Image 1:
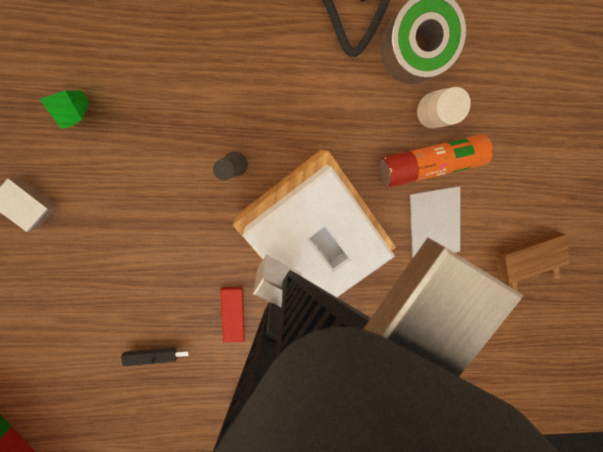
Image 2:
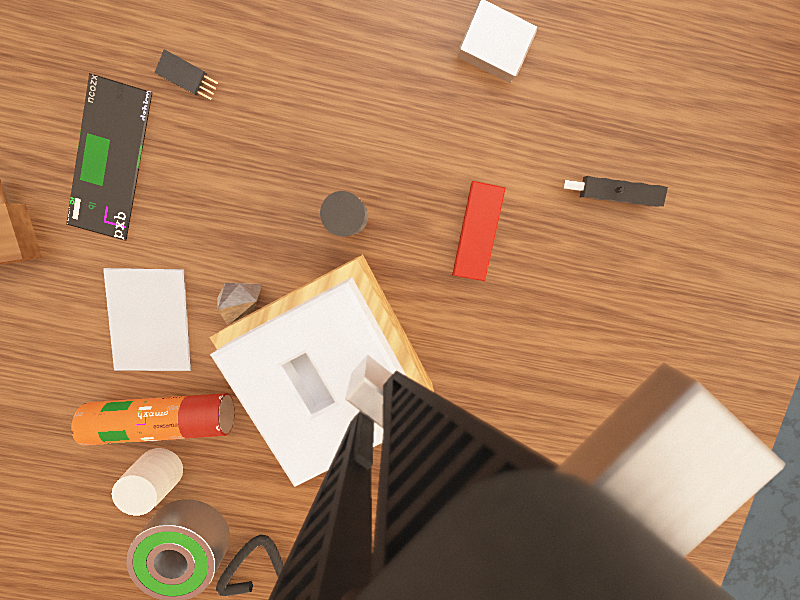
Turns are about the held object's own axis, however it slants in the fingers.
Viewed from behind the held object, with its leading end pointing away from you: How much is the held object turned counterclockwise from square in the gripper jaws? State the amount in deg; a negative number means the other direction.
0.0
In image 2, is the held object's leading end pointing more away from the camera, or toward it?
away
